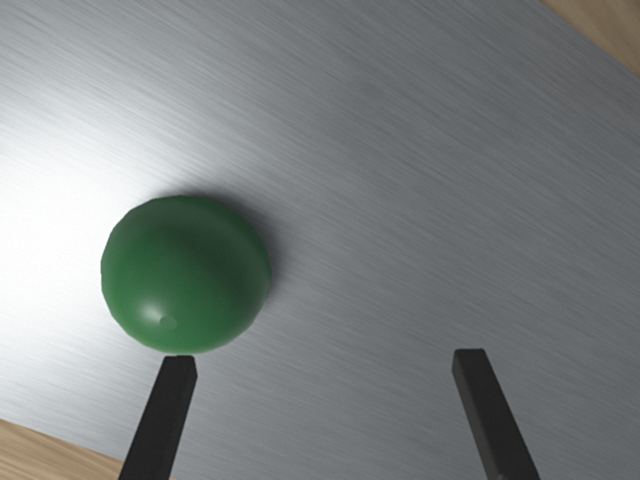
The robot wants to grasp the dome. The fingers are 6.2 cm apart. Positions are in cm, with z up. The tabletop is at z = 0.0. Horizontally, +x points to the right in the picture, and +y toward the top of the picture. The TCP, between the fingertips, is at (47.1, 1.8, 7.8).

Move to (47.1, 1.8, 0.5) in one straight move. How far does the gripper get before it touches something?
About 5.7 cm

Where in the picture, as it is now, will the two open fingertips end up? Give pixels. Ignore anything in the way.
(237, 226) and (404, 222)

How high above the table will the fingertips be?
0.5 cm

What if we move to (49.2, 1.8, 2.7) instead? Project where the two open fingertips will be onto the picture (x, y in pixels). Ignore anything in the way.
(291, 257) and (477, 252)

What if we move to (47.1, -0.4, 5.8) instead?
(219, 375) and (426, 370)

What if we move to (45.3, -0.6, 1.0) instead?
(194, 290) and (355, 286)

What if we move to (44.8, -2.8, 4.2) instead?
(168, 394) and (345, 390)

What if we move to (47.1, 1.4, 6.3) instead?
(211, 338) and (438, 333)

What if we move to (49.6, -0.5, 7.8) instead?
(302, 431) and (535, 426)

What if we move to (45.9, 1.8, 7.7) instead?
(150, 364) and (404, 358)
